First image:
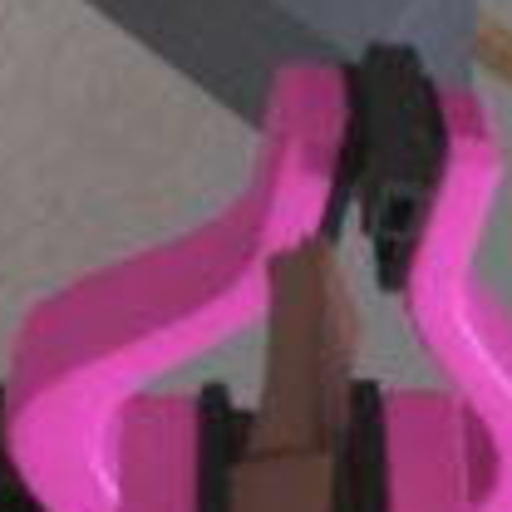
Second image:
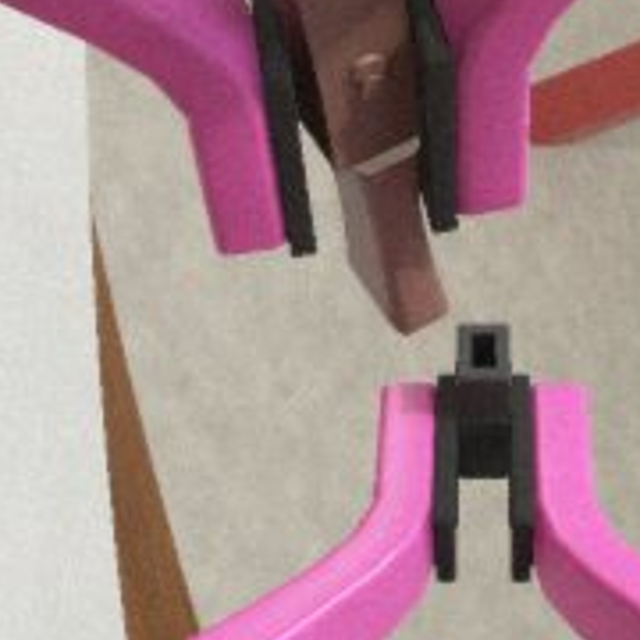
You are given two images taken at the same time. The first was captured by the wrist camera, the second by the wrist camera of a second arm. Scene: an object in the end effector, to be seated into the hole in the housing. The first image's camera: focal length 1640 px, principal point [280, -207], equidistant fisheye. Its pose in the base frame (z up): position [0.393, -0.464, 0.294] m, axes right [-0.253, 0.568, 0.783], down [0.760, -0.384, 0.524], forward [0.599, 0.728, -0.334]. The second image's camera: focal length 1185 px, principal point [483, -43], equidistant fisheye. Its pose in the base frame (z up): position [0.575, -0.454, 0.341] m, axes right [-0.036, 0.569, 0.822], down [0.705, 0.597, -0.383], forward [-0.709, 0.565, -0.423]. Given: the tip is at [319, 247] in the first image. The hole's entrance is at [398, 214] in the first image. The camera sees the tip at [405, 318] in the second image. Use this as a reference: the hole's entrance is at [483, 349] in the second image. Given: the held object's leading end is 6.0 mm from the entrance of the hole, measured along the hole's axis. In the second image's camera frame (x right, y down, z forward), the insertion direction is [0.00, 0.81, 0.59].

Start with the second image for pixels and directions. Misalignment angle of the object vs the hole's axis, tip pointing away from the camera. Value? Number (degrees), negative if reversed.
0

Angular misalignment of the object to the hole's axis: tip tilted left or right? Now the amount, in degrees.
5° right

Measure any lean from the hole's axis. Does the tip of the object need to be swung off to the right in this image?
No.

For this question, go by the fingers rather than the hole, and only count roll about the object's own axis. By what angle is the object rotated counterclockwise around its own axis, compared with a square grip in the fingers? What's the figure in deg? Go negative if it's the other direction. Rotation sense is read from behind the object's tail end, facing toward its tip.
+17

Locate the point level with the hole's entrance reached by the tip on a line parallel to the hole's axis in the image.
[408, 351]

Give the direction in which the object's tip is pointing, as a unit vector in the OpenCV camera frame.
[0.09, 0.80, 0.59]

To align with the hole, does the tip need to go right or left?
right

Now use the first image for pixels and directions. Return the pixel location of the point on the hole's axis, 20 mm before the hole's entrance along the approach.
[413, 366]

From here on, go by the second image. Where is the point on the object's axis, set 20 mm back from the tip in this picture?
[376, 192]

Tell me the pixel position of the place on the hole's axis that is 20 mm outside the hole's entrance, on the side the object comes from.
[483, 231]

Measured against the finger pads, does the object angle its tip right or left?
right

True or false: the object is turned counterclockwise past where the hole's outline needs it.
True

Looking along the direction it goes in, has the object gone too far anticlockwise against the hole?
Yes

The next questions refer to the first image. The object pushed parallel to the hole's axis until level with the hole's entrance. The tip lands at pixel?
[318, 204]

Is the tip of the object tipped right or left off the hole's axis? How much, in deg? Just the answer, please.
5° right

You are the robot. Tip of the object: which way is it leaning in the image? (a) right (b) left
a
